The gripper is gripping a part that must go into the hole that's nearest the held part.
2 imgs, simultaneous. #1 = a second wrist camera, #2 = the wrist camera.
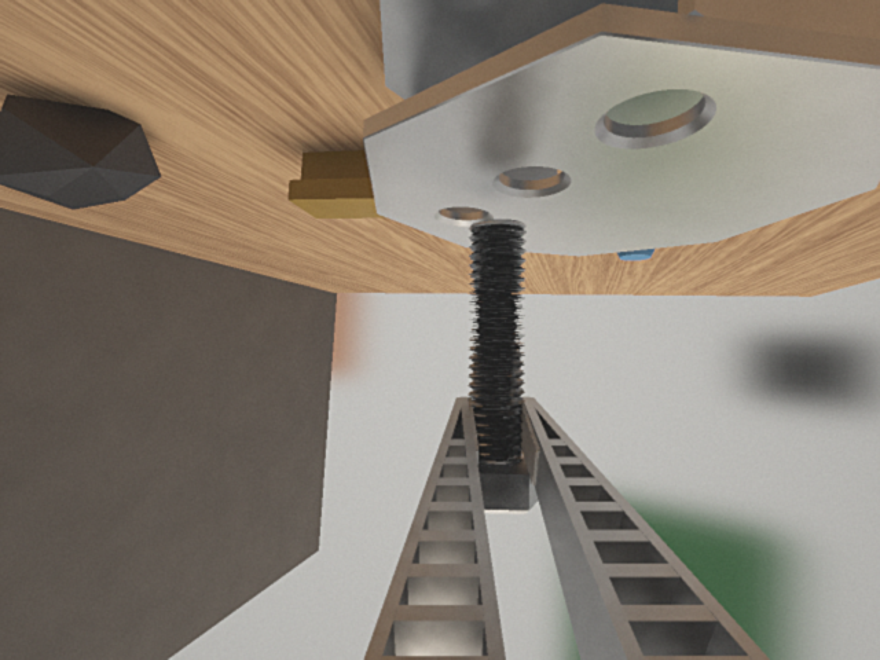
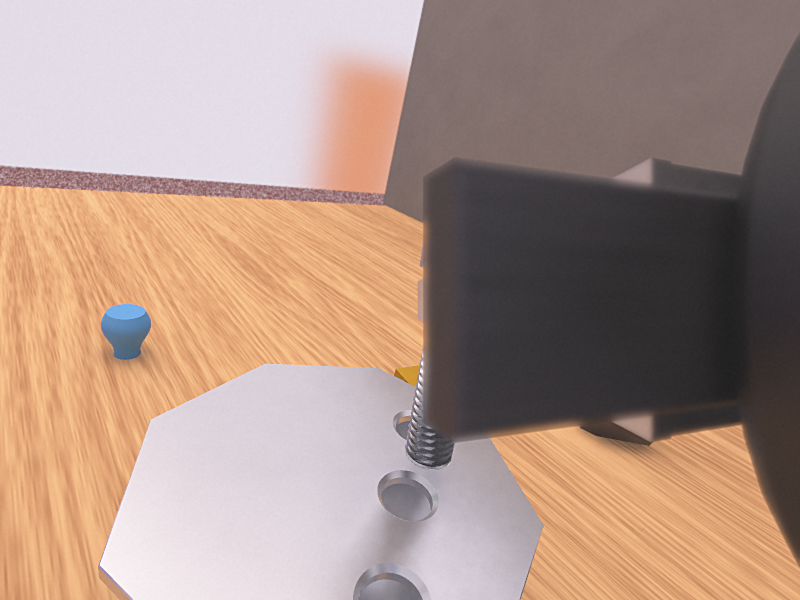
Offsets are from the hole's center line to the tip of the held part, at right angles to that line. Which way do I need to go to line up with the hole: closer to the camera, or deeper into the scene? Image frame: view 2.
Closer to the camera.
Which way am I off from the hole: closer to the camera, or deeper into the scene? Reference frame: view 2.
Deeper into the scene.
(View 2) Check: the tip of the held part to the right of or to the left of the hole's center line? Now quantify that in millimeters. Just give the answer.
3 mm right
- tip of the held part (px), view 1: [497, 225]
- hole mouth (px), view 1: [530, 183]
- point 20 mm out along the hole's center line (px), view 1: [528, 243]
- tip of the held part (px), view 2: [427, 454]
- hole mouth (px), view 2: [408, 494]
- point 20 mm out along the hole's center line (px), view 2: [419, 456]
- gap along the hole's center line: 12 mm
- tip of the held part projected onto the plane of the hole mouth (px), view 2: [421, 476]
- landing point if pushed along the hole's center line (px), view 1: [499, 191]
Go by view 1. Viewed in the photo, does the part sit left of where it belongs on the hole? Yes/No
Yes
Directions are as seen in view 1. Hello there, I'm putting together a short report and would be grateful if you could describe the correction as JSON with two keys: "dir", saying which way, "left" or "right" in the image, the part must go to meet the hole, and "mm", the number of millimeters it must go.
{"dir": "right", "mm": 10}
